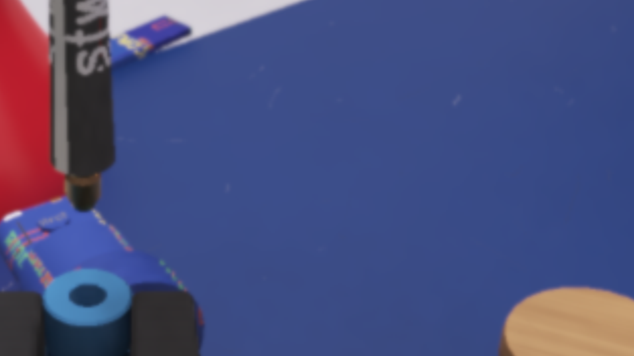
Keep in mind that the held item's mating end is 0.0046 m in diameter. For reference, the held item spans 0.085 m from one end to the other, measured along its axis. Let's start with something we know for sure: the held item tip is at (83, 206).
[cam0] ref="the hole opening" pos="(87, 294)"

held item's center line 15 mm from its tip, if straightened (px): (81, 102)
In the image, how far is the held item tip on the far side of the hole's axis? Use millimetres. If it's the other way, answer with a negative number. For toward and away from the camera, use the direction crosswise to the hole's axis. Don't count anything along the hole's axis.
-2
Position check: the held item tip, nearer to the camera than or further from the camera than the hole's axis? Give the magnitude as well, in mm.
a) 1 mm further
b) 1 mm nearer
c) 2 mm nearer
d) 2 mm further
c
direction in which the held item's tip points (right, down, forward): [0.00, 0.78, 0.62]
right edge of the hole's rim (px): (106, 294)
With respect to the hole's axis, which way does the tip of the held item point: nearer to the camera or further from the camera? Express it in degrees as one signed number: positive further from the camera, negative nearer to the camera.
0.0
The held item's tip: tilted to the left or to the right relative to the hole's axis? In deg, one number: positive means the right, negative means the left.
0.0
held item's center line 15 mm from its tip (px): (81, 102)
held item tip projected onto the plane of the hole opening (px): (86, 305)
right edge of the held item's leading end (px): (93, 206)
